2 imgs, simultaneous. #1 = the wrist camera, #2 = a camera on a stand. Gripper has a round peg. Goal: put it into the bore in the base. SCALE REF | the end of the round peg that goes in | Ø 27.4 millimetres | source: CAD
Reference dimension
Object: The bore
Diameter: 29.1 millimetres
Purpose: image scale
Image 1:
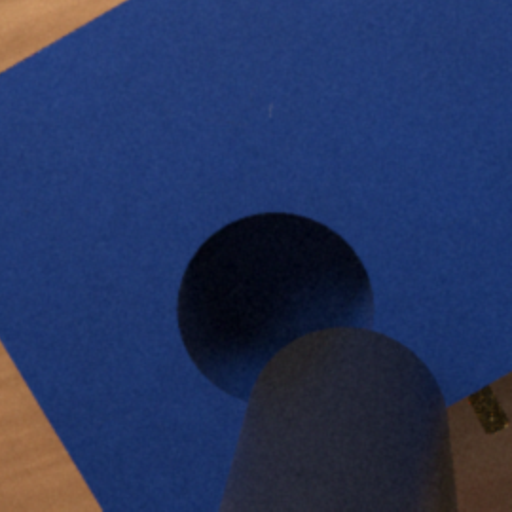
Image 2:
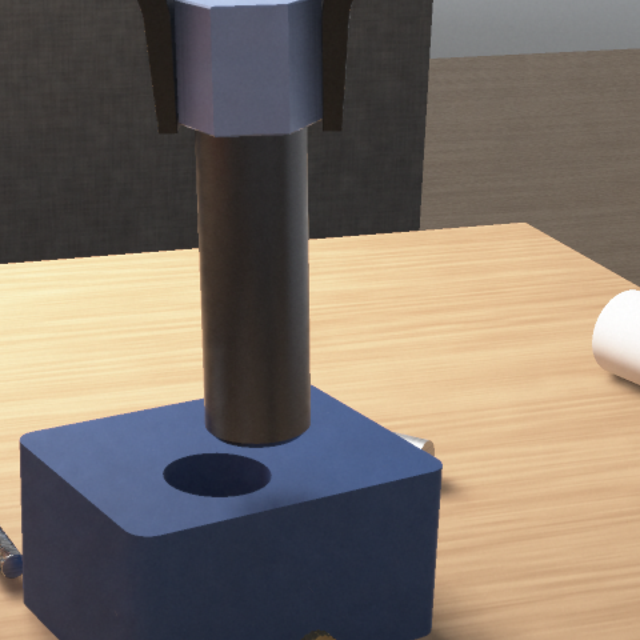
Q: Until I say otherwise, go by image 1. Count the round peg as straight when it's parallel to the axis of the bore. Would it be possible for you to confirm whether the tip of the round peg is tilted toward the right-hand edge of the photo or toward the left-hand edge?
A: It is tilted toward the right-hand edge.
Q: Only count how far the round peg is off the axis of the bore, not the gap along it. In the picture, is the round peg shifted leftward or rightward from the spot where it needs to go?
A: It's shifted rightward.
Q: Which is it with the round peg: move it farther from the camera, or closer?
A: Move it closer to the camera, 9.8 mm.
